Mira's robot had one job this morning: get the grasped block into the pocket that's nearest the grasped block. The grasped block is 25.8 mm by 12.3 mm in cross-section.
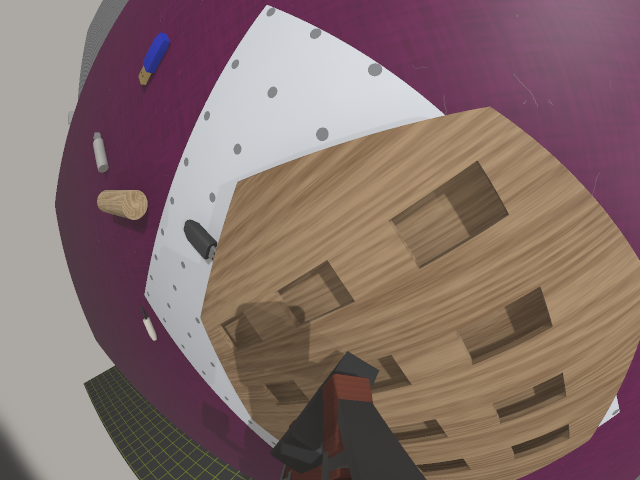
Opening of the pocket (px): (368, 379)
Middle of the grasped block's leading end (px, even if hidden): (347, 378)
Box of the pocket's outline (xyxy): [329, 354, 411, 397]
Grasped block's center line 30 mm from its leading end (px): (306, 443)
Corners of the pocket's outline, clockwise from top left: (329, 371), (391, 354), (411, 384), (349, 397)
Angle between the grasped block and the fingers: 29.3 degrees
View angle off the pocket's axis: 48.7 degrees
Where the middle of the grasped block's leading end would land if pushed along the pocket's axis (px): (356, 363)
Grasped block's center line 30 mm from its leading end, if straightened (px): (306, 444)
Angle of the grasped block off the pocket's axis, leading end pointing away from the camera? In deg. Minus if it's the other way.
0.4
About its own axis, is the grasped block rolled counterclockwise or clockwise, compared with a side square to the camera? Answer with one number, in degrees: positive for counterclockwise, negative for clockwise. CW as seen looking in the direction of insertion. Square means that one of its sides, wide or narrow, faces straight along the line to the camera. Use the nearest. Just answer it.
-7.3
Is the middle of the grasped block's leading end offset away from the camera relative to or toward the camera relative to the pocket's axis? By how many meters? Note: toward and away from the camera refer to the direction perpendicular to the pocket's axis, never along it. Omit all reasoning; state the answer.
Toward, 0.0057 m
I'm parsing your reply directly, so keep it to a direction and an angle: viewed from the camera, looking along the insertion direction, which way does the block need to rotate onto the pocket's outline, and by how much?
clockwise 28.9°
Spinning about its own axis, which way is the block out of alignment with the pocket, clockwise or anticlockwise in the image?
It's out anticlockwise.
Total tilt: 0.4 degrees
